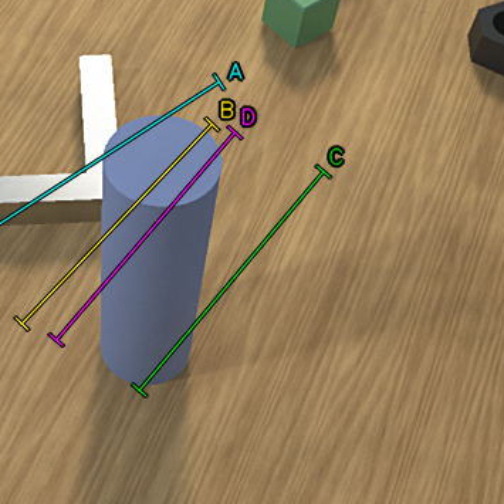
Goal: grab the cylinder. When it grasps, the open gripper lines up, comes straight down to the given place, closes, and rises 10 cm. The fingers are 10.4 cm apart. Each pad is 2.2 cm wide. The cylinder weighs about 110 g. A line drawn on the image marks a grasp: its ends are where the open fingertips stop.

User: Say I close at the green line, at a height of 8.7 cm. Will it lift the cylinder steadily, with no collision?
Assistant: No
